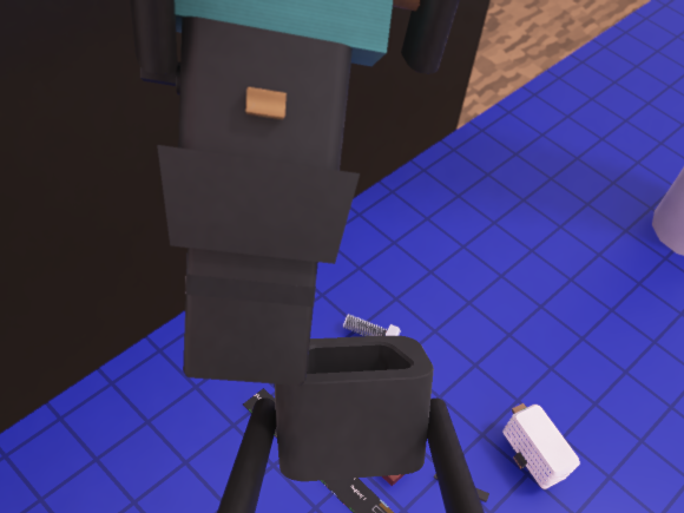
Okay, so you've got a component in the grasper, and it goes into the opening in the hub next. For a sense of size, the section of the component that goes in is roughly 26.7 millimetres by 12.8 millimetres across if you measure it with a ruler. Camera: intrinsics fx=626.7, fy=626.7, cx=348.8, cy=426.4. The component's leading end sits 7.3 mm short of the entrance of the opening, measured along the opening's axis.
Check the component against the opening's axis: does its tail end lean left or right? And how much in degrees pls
right, 7°
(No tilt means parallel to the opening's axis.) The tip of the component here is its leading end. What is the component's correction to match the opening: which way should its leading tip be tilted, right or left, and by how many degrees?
Right, 7 degrees
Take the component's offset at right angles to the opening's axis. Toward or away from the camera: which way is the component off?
Toward the camera
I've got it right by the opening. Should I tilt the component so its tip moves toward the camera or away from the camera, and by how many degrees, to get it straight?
Tip away from the camera, 12°
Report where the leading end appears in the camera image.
[244, 374]
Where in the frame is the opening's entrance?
[352, 356]
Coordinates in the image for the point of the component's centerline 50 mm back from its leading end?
[261, 134]
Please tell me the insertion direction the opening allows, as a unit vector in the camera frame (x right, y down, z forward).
[-0.02, 0.85, 0.53]
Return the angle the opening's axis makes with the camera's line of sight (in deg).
64°
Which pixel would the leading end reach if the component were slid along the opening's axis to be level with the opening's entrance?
[247, 402]
